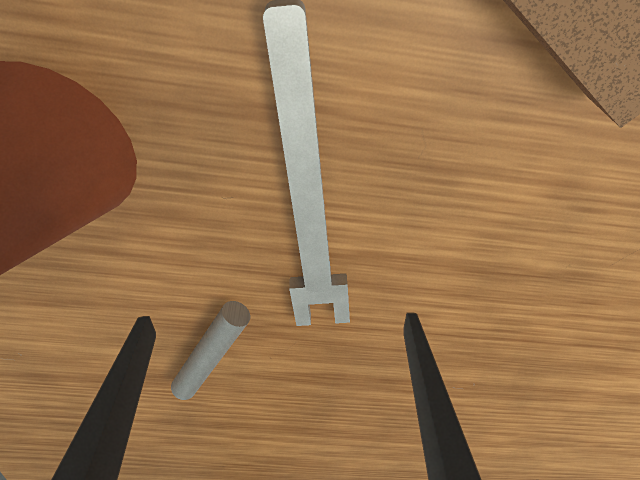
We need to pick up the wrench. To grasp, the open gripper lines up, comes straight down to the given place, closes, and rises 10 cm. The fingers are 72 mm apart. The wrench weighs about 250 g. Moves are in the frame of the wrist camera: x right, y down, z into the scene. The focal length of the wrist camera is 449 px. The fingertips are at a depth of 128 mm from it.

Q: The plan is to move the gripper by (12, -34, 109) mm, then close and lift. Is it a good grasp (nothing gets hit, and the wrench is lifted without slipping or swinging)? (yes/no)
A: yes

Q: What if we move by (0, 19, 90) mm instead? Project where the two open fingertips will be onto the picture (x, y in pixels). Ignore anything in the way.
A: (221, 328) and (370, 326)

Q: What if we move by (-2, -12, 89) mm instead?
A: (217, 265) and (366, 263)
